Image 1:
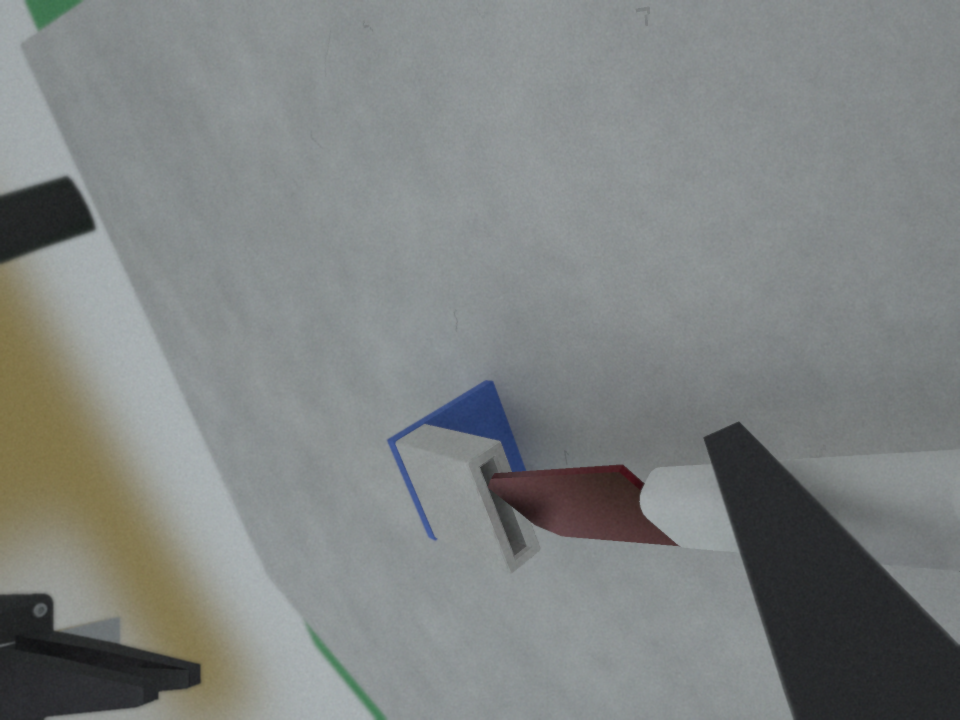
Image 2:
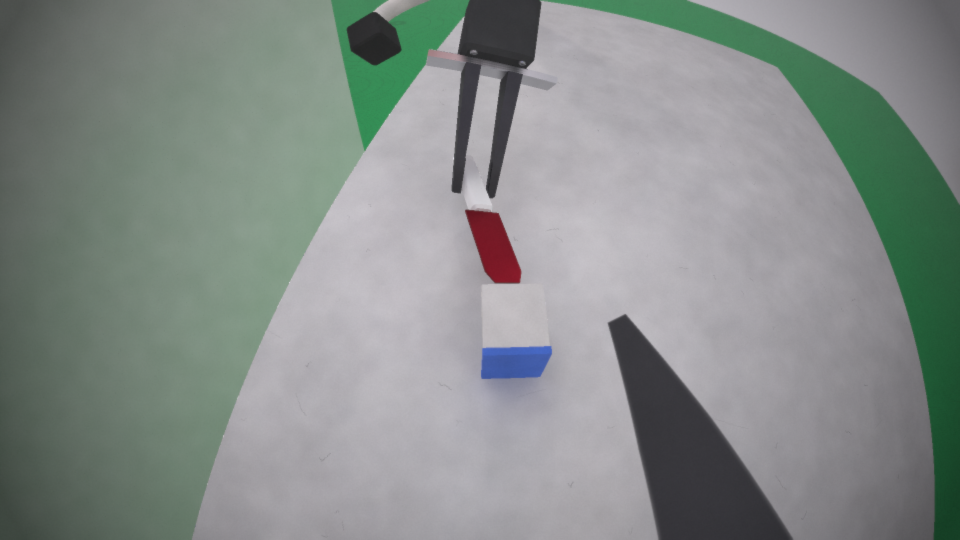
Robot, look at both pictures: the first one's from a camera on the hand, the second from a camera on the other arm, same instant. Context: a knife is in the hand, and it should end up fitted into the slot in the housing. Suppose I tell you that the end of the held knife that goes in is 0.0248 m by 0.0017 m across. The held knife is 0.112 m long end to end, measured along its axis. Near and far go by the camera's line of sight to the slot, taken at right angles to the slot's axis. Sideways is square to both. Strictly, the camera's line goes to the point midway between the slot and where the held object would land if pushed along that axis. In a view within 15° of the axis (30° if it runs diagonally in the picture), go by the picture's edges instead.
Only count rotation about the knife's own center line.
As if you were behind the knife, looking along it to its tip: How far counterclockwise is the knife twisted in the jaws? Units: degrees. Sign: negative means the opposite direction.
10
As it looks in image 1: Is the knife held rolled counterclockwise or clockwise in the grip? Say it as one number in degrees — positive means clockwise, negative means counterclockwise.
-10
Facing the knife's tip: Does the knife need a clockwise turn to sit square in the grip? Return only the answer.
No
